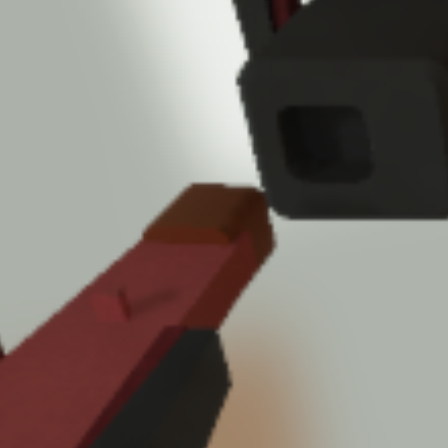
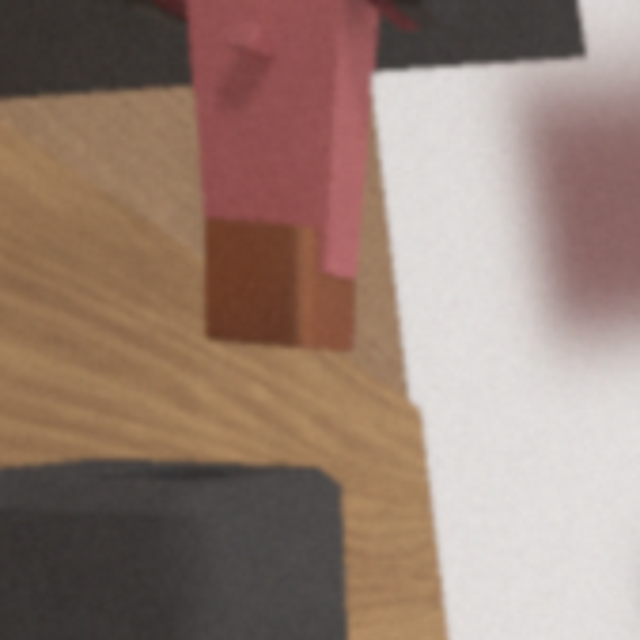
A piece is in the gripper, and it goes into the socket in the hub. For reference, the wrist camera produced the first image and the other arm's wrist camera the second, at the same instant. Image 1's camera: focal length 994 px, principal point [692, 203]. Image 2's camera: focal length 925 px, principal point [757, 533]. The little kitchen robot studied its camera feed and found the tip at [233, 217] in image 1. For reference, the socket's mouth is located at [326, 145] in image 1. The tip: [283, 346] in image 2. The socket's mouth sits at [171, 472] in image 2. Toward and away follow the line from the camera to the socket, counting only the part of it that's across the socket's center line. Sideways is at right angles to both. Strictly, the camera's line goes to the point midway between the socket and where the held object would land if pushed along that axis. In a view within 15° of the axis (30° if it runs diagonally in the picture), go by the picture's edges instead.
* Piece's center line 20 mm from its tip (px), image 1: [131, 334]
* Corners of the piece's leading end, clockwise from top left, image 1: [186, 182], [263, 185], [278, 251], [204, 248]
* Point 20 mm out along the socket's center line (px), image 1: [261, 240]
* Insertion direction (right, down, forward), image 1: [-0.01, -0.50, 0.87]
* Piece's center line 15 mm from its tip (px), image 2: [284, 145]
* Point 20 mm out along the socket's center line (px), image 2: [152, 200]
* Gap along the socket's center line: 9.8 mm
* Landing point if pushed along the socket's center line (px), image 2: [289, 472]
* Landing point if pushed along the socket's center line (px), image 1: [266, 173]
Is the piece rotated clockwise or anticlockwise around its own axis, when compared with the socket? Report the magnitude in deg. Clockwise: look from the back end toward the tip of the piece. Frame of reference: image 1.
1° clockwise
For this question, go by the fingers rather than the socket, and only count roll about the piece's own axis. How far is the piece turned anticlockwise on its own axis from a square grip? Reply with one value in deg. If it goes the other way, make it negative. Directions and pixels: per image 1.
0
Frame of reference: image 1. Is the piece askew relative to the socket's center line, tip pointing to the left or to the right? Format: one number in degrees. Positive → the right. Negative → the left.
3
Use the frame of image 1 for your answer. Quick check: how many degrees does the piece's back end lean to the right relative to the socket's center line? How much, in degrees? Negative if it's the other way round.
-3
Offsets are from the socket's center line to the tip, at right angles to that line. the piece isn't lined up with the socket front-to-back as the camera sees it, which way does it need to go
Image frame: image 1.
forward, toward the camera
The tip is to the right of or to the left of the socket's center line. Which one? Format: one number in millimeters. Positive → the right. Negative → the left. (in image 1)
-3.4
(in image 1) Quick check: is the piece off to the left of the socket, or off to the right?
It's off to the left.
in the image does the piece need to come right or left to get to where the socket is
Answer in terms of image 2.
left
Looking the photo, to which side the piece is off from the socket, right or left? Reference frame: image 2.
Right
